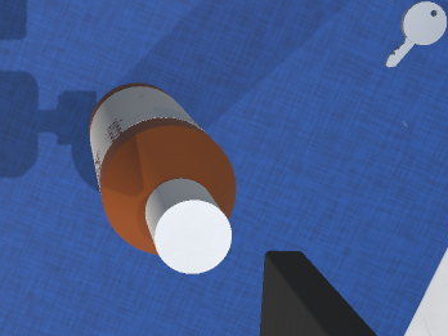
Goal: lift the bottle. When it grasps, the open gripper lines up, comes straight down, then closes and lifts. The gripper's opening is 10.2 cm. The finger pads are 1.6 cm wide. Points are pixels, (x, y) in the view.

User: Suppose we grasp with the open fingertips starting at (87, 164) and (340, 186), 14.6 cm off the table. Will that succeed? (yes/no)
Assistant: no
